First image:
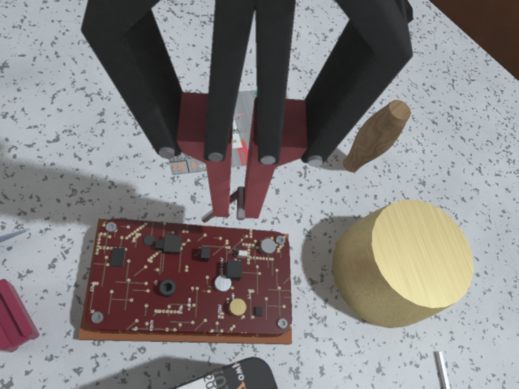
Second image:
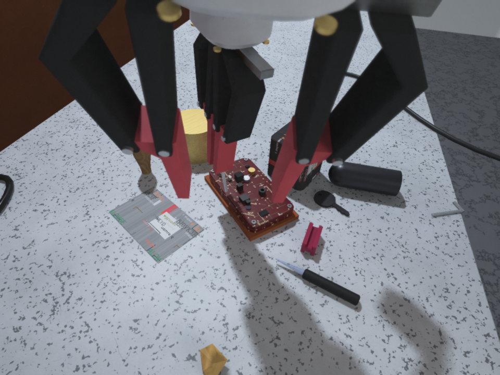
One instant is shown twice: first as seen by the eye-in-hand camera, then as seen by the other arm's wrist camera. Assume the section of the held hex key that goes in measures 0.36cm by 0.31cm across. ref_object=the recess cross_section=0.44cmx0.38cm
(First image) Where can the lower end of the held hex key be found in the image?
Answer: (204,219)
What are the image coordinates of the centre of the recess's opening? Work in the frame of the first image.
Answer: (167,287)
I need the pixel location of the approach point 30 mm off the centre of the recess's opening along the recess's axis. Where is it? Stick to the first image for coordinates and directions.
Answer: (171,270)
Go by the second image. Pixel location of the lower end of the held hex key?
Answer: (226,191)
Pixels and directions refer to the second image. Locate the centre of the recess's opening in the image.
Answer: (262,189)
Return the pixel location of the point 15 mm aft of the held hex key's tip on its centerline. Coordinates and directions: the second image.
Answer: (223,178)
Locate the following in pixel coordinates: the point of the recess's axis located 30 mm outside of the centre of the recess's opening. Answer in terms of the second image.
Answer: (264,167)
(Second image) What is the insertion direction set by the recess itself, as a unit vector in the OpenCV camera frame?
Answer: [-0.04, 0.72, 0.69]
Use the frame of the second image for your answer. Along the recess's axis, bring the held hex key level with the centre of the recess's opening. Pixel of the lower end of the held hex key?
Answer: (226,192)
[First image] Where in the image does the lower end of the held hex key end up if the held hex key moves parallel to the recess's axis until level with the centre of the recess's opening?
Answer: (203,221)
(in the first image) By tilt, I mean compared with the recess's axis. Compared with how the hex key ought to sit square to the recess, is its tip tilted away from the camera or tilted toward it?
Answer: Toward it
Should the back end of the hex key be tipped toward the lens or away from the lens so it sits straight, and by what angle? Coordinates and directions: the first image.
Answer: Toward the lens, 5°
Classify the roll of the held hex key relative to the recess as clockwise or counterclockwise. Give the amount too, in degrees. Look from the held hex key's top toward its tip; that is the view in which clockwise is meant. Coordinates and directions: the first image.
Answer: Hard to tell from this view: probably between 20° clockwise and 11° counterclockwise. A closer look or another angle would help.
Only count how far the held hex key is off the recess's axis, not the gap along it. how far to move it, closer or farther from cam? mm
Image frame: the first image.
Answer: closer, 36.3 mm
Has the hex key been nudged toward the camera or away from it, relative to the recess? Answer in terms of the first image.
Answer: Away from it
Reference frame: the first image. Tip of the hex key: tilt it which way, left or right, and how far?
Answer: 18° to the right
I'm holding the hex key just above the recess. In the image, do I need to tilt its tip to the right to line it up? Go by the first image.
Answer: Yes
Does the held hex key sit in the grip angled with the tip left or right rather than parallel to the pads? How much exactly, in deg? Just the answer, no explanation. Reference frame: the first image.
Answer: 27° left
